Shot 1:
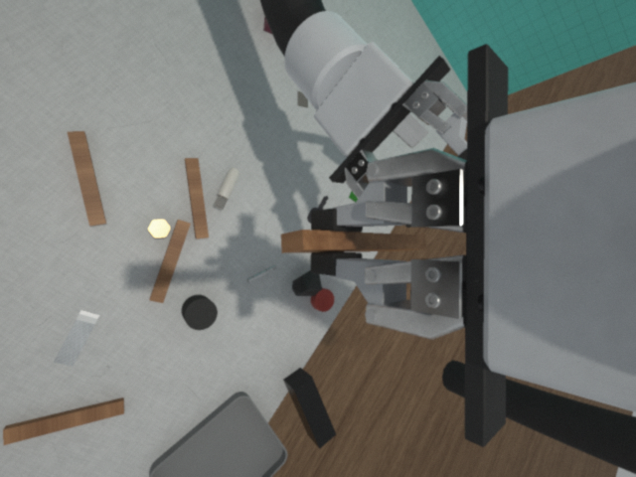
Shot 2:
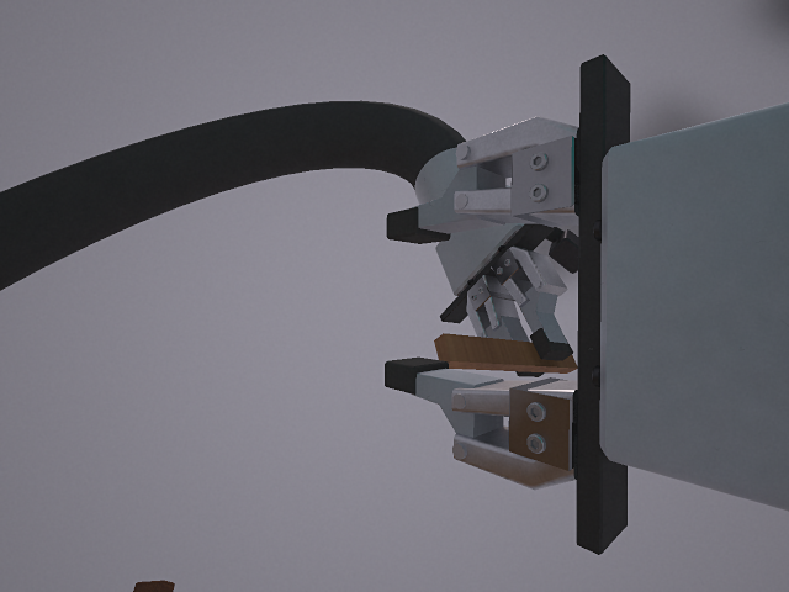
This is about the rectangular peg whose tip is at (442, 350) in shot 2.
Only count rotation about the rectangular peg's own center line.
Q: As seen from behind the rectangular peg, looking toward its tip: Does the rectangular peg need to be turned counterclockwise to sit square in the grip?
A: no
